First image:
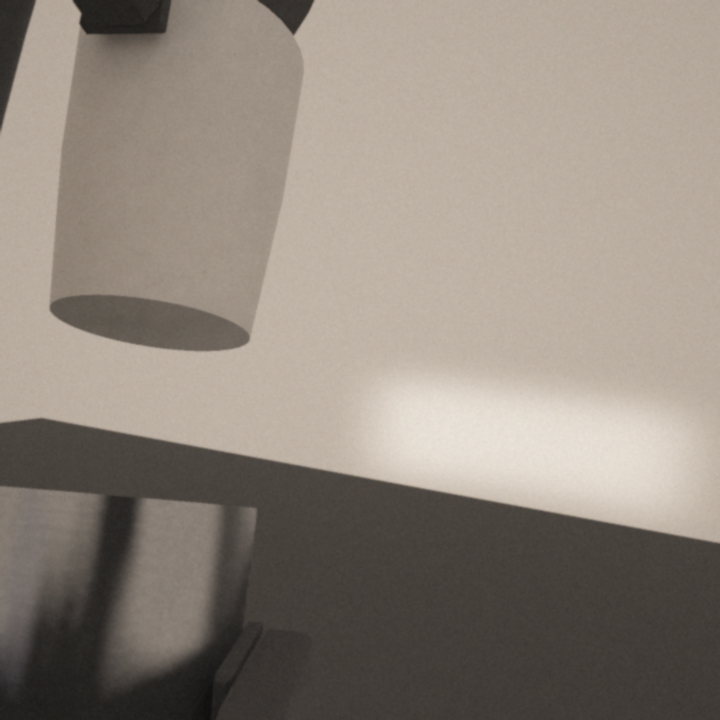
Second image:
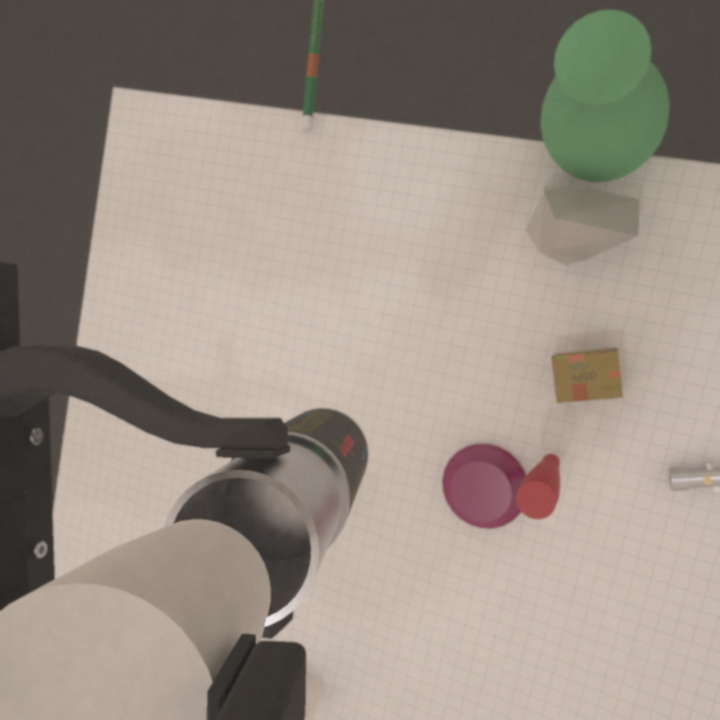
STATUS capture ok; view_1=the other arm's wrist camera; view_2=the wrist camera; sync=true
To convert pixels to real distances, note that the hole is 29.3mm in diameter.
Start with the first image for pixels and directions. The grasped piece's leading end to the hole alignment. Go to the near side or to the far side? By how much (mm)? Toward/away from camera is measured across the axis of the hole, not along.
Far side, 1.6 mm
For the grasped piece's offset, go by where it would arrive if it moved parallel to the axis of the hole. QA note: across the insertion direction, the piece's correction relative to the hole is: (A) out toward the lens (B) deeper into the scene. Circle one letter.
B
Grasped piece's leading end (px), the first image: (153, 326)
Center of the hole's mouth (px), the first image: (125, 497)
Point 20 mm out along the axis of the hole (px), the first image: (150, 340)
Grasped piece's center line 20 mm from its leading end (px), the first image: (176, 185)
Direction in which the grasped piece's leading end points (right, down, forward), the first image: [-0.08, 0.97, -0.23]
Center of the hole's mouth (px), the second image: (239, 550)
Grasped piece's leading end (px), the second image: (198, 591)
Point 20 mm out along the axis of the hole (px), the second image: (209, 584)
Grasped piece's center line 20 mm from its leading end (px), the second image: (154, 642)
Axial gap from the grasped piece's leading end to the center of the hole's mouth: 21.5 mm
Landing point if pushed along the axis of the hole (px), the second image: (232, 553)
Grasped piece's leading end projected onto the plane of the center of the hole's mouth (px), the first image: (126, 497)
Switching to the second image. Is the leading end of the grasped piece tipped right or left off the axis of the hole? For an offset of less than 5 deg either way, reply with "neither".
neither
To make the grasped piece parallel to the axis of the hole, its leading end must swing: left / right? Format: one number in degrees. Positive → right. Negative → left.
0.0
